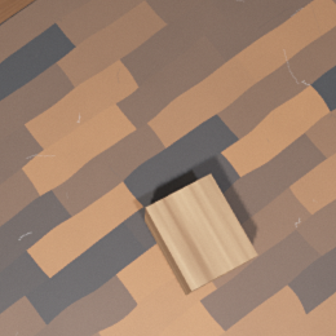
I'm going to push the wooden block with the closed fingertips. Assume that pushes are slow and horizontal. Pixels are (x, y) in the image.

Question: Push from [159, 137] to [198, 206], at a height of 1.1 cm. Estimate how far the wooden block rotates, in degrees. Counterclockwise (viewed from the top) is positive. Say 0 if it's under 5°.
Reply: -17
